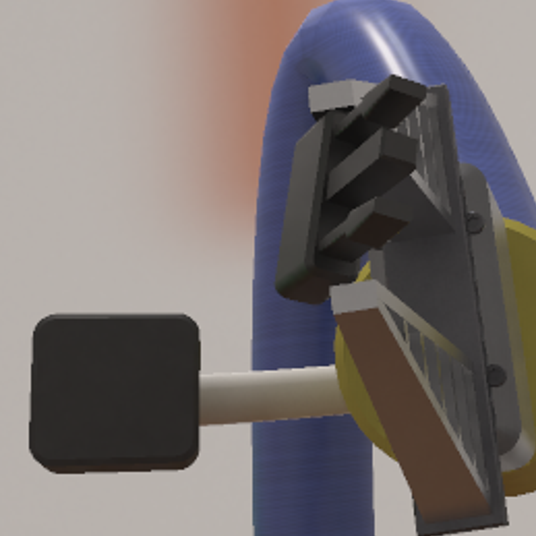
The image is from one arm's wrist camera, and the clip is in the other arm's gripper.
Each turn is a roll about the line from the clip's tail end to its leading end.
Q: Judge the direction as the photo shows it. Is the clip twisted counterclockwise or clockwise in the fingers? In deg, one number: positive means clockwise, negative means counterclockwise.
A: 14
